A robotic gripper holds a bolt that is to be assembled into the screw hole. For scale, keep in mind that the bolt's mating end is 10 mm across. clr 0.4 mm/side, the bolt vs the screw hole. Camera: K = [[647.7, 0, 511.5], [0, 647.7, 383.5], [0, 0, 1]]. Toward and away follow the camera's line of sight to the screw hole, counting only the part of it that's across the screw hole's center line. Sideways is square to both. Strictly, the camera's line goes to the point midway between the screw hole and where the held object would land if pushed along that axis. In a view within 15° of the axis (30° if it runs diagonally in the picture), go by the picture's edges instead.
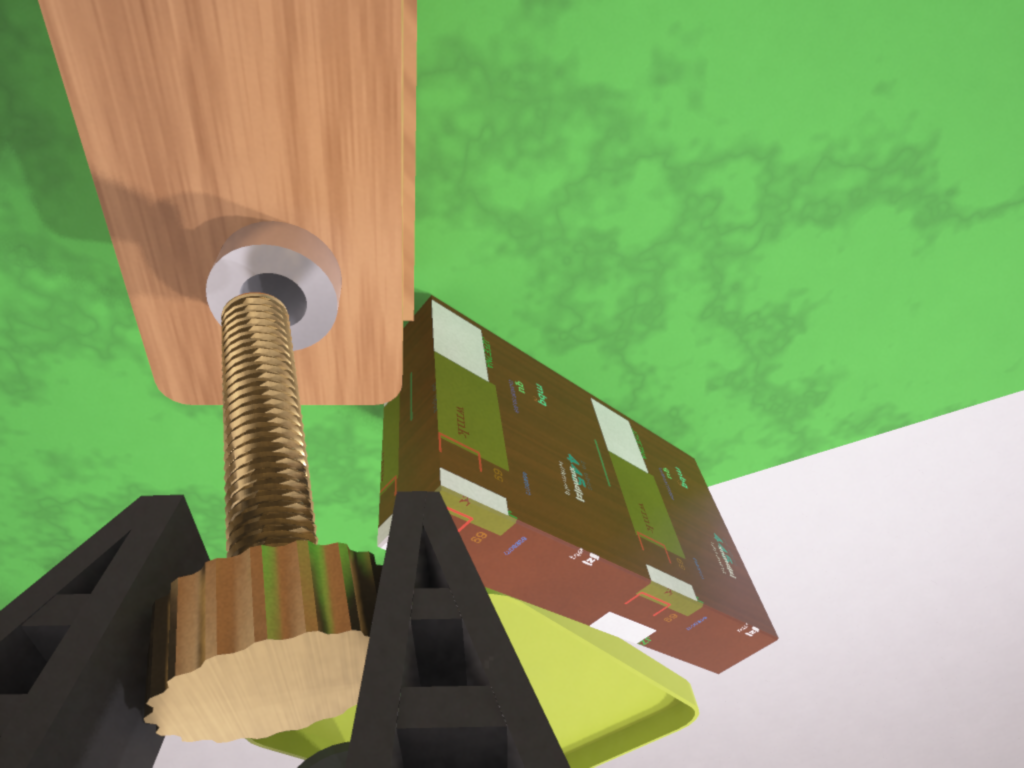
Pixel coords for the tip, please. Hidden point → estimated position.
(255, 316)
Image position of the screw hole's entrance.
(273, 301)
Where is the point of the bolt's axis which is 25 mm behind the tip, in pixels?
(264, 438)
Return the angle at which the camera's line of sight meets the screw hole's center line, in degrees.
34°
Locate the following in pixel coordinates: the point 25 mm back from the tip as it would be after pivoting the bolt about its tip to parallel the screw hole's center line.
(218, 425)
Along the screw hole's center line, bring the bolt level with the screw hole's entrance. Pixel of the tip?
(263, 290)
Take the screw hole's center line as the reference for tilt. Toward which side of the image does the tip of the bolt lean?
Left
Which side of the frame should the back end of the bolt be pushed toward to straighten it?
Left
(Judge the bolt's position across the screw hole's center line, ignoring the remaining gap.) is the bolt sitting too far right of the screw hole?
no
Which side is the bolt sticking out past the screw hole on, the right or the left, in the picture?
left
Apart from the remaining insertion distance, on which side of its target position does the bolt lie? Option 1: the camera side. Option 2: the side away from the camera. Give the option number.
1
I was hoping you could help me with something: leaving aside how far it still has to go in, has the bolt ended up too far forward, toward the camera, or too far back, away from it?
forward
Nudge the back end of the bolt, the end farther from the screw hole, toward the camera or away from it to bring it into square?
Toward the camera
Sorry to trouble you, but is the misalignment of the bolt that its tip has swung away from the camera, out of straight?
No
